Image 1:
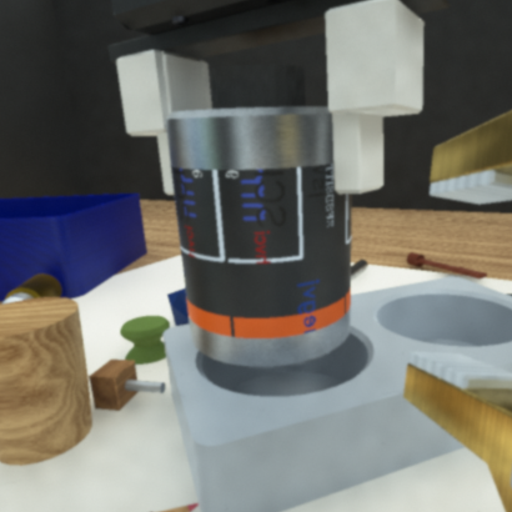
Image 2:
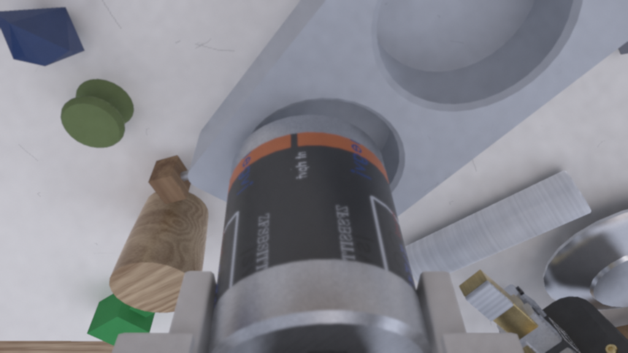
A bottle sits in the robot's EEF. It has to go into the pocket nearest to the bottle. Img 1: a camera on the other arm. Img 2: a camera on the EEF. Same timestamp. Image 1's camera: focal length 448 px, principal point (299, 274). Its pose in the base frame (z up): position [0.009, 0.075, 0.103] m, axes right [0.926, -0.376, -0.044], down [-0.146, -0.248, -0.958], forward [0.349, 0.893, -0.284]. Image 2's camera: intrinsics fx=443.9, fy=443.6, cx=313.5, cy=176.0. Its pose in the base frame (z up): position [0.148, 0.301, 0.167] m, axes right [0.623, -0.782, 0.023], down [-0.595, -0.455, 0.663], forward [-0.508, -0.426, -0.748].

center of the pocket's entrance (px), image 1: (285, 348)
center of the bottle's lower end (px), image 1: (271, 330)
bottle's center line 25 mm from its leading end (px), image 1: (268, 269)
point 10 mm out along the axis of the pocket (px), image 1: (283, 324)
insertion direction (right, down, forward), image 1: [0.04, 0.96, 0.28]
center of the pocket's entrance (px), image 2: (323, 168)
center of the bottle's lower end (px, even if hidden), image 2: (307, 174)
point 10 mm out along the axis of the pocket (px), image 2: (324, 184)
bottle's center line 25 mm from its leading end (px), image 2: (310, 221)
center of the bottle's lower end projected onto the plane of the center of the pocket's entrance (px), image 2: (307, 165)
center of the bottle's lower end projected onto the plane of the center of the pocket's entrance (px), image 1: (272, 343)

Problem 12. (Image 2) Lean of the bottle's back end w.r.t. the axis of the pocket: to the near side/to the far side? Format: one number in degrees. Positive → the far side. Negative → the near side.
2

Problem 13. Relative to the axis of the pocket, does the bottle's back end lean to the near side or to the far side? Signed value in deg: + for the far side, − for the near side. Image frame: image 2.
2

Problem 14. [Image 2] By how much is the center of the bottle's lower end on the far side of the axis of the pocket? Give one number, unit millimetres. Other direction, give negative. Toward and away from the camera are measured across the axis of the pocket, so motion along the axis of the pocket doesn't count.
-2

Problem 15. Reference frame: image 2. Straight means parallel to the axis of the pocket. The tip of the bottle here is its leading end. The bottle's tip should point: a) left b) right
b

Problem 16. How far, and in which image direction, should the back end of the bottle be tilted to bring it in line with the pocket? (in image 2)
2° to the left

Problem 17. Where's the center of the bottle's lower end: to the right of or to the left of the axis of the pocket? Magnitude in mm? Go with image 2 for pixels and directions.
7 mm left

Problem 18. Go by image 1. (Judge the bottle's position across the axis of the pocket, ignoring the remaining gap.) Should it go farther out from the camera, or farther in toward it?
Farther in toward the camera, 5 mm.
